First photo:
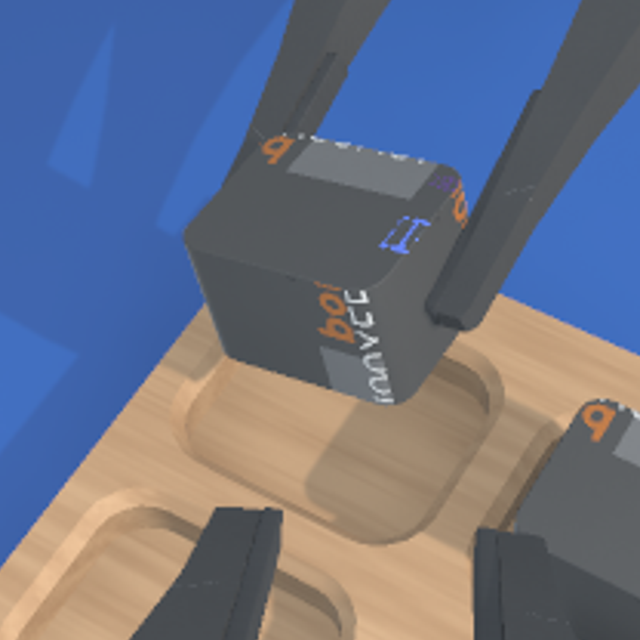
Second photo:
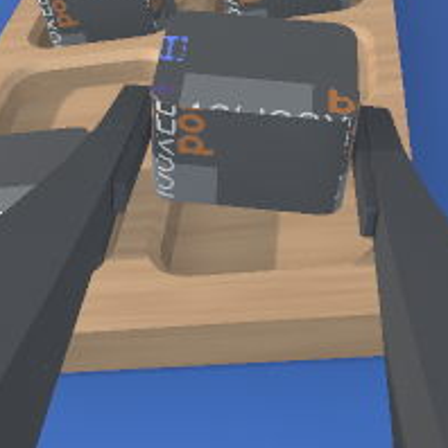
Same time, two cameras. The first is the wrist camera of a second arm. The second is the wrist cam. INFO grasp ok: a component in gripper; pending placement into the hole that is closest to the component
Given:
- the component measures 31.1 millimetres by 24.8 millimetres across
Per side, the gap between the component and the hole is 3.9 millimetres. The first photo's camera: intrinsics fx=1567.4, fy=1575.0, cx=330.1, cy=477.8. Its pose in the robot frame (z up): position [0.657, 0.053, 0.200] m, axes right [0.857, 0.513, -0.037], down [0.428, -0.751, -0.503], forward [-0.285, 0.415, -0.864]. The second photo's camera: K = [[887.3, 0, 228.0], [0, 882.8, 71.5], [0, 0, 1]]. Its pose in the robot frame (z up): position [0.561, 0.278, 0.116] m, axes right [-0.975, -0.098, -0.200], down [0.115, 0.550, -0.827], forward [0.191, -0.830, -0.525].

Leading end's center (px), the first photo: [351, 321]
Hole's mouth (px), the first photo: [337, 403]
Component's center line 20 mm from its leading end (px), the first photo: [320, 209]
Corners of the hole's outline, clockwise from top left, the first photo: [282, 272], [509, 377], [398, 550], [163, 430]
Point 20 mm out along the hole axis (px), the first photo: [332, 322]
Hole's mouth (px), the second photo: [267, 198]
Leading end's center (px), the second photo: [251, 155]
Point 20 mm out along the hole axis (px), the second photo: [246, 110]
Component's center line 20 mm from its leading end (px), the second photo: [258, 62]
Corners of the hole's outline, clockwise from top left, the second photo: [177, 153], [370, 133], [377, 254], [150, 271]
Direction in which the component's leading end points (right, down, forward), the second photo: [-0.04, 0.78, 0.62]
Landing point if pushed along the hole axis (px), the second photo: [265, 216]
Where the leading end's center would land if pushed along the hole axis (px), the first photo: [354, 378]

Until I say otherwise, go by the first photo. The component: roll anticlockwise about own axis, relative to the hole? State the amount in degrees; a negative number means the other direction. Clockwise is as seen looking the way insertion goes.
0

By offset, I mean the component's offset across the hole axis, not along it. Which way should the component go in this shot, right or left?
It should go left.

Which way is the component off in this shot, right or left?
It's off to the right.

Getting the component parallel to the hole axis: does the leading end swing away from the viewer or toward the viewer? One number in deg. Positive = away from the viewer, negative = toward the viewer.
+12

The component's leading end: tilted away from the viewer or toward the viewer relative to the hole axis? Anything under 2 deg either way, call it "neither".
Toward

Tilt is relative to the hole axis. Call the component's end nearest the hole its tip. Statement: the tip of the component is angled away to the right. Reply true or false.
true

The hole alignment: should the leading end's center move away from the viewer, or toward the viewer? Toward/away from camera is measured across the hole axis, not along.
Toward

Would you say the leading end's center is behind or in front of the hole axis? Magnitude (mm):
Behind, 4.2 mm

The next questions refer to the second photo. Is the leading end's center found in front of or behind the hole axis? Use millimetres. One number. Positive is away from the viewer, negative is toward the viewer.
-4.8

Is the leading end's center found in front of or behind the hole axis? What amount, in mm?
In front, 4.8 mm
